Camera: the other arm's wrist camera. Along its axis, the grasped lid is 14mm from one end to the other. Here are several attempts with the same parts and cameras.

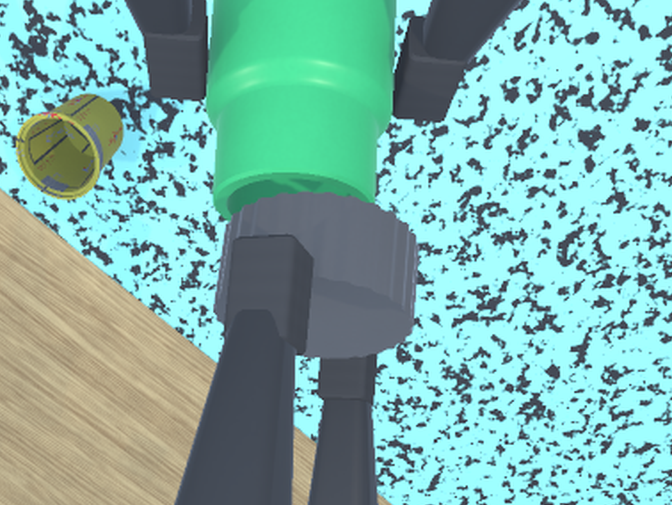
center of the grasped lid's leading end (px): [320, 247]
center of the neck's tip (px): [293, 209]
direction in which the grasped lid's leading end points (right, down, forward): [0.12, -0.95, 0.27]

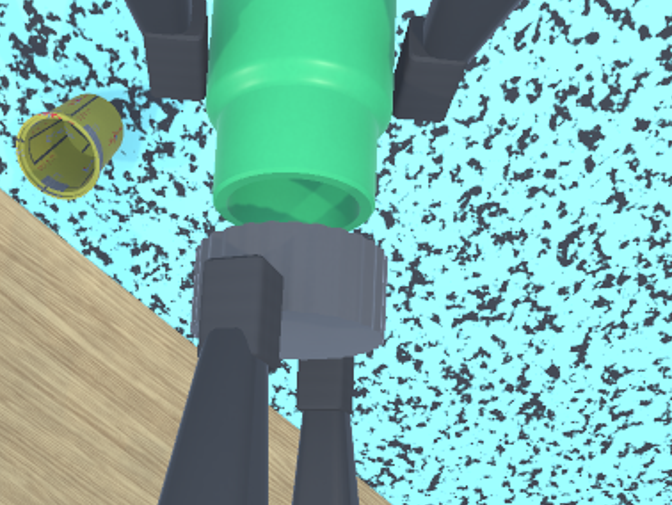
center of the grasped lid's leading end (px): [291, 259]
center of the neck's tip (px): [293, 209]
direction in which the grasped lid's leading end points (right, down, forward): [0.06, -0.99, 0.14]
